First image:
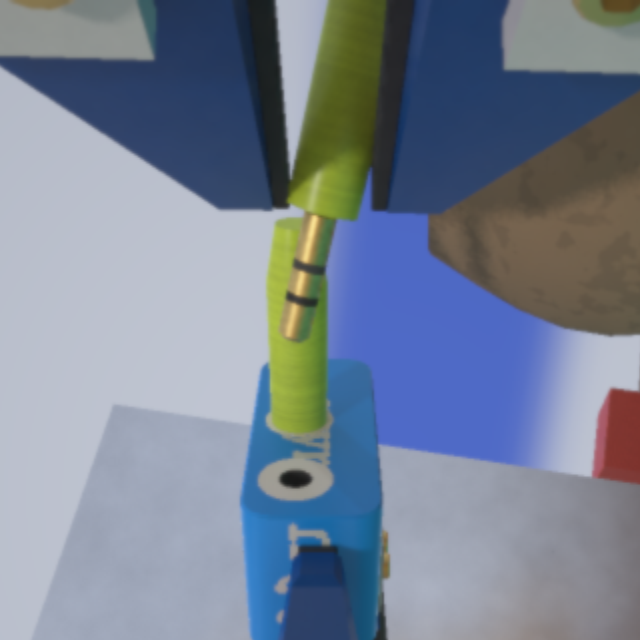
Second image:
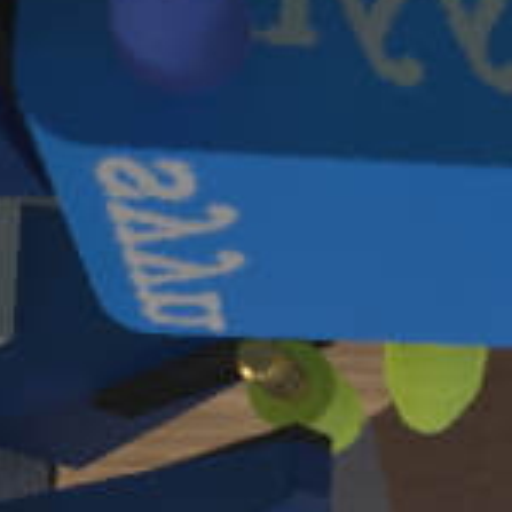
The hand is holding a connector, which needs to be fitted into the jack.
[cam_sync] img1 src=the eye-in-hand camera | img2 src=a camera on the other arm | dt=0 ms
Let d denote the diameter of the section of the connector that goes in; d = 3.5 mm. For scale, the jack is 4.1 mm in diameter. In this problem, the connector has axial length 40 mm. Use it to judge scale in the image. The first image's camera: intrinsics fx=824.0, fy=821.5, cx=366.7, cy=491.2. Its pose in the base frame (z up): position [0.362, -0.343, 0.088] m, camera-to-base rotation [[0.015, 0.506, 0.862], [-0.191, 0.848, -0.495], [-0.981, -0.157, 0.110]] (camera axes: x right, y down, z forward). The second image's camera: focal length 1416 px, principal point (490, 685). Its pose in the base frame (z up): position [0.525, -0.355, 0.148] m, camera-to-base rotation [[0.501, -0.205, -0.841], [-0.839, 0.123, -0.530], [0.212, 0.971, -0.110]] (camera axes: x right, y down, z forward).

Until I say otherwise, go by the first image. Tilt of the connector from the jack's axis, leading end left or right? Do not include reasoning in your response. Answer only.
left
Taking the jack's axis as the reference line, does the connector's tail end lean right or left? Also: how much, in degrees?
right, 14 degrees
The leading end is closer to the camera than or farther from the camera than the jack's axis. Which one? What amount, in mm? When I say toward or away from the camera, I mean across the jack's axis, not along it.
farther, 1 mm
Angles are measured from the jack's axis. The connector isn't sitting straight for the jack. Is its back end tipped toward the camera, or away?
Away
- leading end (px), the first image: (292, 338)
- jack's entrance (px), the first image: (295, 478)
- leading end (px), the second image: (257, 356)
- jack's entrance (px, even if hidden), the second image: (221, 242)
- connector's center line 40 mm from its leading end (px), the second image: (335, 422)
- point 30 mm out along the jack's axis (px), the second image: (252, 413)
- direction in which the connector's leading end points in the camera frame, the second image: [-0.04, 0.06, -1.00]
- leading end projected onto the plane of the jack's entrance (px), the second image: (239, 242)
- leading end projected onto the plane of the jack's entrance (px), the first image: (296, 473)
